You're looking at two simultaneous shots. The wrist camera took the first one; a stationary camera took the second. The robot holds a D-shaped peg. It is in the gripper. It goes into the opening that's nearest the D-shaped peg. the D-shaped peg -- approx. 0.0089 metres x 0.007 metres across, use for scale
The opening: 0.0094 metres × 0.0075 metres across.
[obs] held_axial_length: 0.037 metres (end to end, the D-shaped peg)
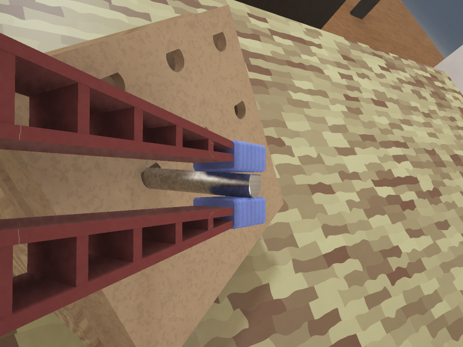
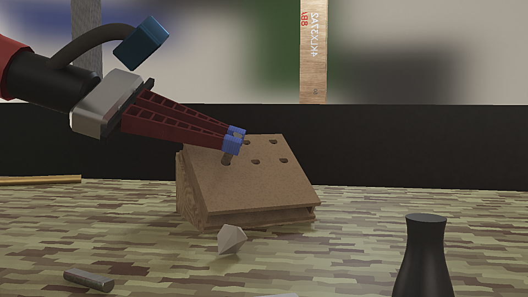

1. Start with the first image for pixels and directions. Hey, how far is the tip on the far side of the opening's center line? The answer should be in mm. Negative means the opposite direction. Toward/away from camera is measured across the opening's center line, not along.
-1

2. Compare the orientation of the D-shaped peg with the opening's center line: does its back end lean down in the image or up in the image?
Down

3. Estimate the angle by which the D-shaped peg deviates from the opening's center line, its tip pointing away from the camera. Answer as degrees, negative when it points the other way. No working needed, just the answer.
-9

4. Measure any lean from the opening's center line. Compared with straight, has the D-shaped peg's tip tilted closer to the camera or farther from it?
Closer to the camera.

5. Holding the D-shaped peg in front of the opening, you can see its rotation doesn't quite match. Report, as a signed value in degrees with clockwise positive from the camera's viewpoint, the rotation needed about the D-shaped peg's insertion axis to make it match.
-31 degrees

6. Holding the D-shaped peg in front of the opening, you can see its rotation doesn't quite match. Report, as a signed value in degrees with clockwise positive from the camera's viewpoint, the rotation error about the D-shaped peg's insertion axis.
+31 degrees

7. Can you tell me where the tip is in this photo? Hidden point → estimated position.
(152, 175)

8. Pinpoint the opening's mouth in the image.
(152, 174)

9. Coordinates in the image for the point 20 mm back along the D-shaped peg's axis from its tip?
(204, 179)

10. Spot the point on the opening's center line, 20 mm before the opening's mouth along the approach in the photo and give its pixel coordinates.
(197, 174)

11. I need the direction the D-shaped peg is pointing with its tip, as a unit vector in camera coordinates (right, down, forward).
[-0.90, -0.06, 0.44]

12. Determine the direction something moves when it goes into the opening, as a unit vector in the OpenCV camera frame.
[-0.82, 0.01, 0.57]

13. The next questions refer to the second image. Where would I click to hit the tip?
(225, 161)

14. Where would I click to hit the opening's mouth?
(225, 162)

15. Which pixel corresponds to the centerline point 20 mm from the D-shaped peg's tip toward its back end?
(231, 147)

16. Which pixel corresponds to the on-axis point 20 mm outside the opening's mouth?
(229, 146)

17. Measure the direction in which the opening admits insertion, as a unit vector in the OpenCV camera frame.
[-0.23, 0.78, 0.59]

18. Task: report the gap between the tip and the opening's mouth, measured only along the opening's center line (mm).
1 mm

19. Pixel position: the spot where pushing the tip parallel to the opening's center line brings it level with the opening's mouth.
(225, 162)

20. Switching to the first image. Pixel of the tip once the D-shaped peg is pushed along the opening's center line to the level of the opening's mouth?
(150, 175)

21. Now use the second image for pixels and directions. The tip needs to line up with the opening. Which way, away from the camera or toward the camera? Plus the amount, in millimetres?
0 mm
